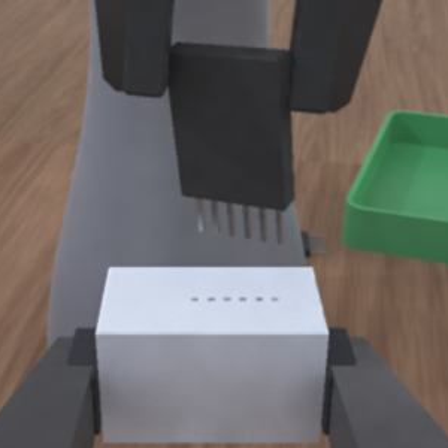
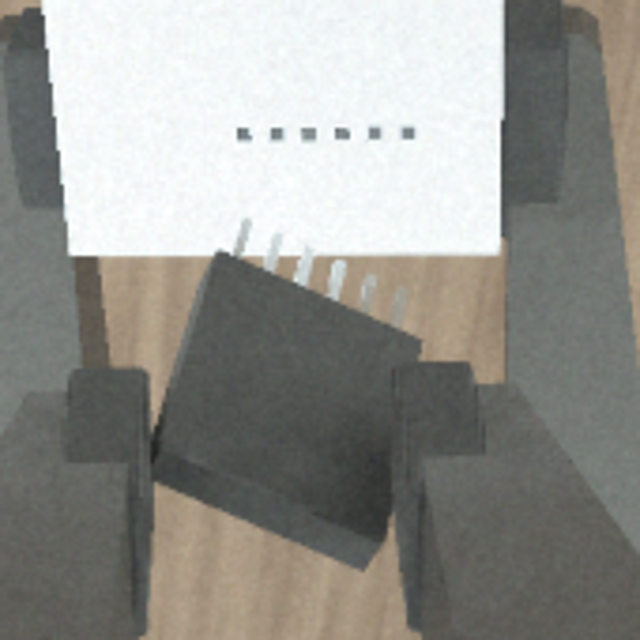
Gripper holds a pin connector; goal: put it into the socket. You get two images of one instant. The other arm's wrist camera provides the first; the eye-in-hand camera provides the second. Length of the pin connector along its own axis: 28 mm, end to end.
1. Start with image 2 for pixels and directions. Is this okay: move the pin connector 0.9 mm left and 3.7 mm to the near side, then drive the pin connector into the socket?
No. Swing the pin connector's rear end 5 degrees right and 8 degrees to the near side, pivoting on its tip. Roll it 27 degrees counterclockwise, as seen from its rear end. Then make that move, and guide it straight in.
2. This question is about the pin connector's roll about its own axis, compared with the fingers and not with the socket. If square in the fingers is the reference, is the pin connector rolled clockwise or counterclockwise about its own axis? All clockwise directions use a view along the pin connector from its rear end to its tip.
clockwise
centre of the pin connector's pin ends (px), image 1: [240, 236]
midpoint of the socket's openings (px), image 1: [235, 298]
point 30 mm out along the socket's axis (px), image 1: [239, 108]
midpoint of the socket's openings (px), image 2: [325, 134]
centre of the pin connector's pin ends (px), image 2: [324, 257]
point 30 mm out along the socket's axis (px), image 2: [303, 339]
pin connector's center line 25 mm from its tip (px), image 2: [268, 484]
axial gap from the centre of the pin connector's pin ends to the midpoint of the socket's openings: 12.3 mm
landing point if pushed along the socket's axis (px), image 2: [332, 178]
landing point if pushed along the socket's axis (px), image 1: [238, 310]
